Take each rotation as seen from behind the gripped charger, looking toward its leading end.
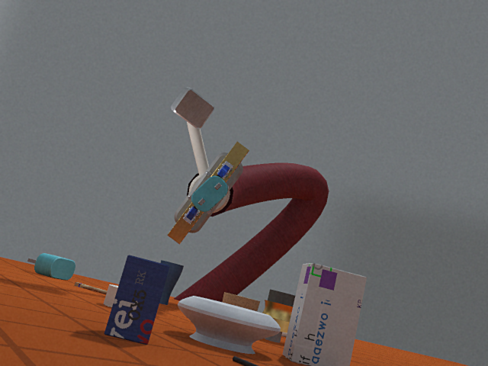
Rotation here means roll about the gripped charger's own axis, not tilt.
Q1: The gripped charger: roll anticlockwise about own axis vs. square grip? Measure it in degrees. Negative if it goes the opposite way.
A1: +9.9
